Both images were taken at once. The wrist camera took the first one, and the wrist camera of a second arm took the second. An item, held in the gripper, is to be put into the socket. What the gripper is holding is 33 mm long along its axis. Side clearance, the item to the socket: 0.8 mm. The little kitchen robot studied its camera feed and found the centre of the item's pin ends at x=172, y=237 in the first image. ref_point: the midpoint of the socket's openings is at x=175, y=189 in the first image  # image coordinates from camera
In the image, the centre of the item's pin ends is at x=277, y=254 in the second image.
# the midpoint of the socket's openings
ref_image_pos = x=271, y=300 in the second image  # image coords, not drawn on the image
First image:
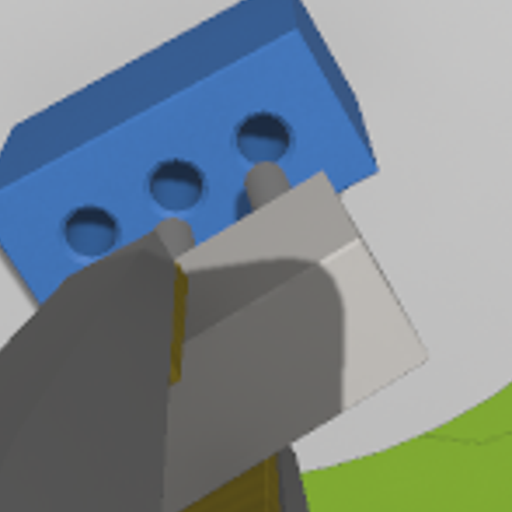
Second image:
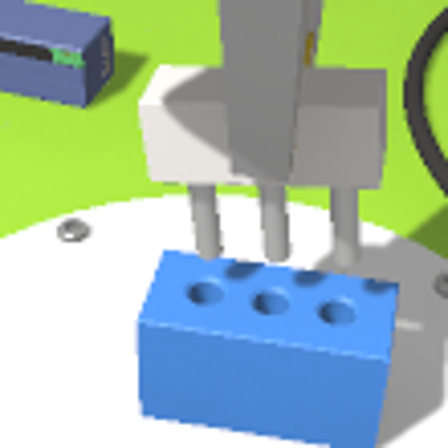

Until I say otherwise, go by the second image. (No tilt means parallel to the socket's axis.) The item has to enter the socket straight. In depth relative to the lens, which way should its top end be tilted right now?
Toward the lens

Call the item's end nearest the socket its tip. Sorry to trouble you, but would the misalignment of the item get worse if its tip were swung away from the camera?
No

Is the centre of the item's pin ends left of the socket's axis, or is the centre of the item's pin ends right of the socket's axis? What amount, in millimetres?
0 mm

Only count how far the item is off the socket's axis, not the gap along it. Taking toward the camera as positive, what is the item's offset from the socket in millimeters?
-1 mm

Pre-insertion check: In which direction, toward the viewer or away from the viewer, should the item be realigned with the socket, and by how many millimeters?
Toward the viewer, 1 mm

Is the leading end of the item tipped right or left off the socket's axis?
right

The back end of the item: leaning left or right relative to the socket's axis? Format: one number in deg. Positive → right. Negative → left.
-7

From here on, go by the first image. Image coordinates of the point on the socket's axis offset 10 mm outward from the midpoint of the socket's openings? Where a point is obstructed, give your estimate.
x=171, y=228

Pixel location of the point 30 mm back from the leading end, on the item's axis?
x=199, y=395

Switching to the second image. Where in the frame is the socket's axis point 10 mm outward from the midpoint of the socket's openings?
x=274, y=258

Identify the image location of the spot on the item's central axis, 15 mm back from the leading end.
x=271, y=183

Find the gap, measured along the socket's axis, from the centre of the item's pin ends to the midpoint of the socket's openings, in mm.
10 mm

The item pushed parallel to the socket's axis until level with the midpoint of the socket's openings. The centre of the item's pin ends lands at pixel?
x=274, y=297

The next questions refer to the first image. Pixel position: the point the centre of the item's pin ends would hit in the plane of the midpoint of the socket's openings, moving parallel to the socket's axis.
x=176, y=196

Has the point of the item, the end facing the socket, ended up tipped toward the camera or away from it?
Away from it

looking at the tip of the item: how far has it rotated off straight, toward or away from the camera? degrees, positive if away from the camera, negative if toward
+3°
